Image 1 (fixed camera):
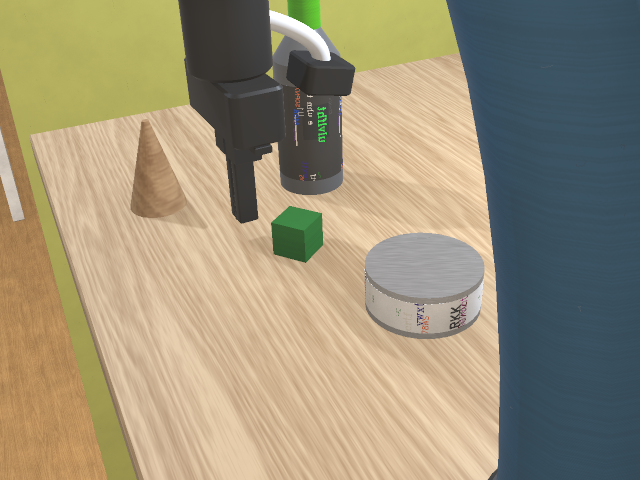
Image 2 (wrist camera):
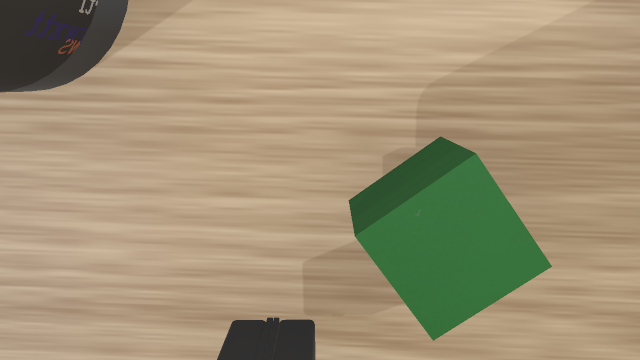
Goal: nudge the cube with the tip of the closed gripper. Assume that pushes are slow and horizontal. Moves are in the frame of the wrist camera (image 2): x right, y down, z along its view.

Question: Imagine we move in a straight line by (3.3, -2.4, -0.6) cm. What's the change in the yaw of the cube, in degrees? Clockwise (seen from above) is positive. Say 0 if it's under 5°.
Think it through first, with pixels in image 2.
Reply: The push goes from (274, 346) to (408, 257).
In image 2, it goes mostly right.
The center of mass is at (437, 229). Projected to the push's height, it's at (441, 234).
The push's line passes through the center of mass.
Pushing right, through the center of mass, slides it with almost no turn.
Answer: 0
